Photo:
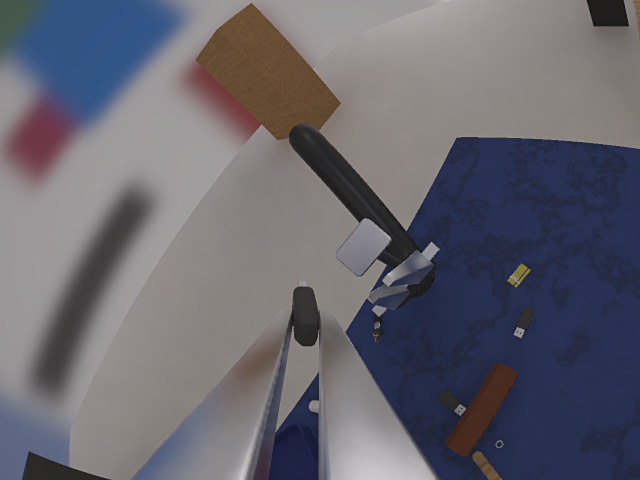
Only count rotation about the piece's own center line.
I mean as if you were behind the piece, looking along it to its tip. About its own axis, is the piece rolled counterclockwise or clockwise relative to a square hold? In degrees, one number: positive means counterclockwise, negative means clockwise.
-5

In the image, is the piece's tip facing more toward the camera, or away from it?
away

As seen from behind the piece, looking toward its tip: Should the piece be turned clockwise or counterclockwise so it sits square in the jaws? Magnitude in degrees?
counterclockwise, 5°
